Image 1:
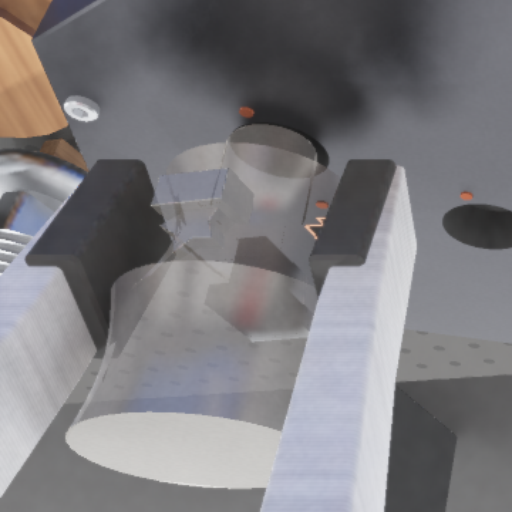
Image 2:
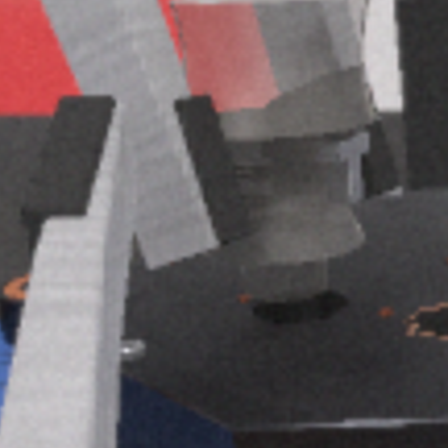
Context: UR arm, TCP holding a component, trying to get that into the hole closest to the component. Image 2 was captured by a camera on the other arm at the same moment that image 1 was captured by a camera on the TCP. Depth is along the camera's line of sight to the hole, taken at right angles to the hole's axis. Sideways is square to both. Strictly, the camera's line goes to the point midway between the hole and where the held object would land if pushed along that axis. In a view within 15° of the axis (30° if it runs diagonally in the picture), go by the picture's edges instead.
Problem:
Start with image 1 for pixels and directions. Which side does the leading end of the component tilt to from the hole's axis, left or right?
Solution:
Left
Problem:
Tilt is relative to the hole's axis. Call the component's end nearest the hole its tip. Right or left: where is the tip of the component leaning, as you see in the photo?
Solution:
left
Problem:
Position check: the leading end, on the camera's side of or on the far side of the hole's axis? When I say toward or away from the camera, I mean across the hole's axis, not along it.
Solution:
Camera's side
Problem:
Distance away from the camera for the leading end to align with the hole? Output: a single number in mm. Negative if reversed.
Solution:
3.5
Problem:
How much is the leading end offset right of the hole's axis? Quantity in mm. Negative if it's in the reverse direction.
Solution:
-1.1
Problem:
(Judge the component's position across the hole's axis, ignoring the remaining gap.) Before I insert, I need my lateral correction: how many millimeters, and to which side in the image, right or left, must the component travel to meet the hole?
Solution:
1.1 mm, right
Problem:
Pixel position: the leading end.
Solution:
[273, 148]
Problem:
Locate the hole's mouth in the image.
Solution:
[279, 151]
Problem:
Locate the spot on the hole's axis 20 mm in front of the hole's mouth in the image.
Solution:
[245, 263]
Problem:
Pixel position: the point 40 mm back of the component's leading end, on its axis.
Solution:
[213, 400]
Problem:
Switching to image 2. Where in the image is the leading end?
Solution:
[284, 289]
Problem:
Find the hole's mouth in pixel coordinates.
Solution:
[300, 305]
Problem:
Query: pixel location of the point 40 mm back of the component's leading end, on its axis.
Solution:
[272, 41]
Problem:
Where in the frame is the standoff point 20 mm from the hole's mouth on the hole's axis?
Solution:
[287, 183]
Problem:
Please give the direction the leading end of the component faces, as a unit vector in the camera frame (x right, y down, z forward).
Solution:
[0.04, 0.99, 0.15]
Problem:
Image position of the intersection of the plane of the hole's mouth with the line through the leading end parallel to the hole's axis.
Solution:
[285, 301]
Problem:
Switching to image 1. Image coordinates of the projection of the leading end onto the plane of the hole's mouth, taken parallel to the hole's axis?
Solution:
[276, 138]
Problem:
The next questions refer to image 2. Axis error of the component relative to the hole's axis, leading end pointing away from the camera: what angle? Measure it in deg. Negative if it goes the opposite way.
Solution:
-1.4
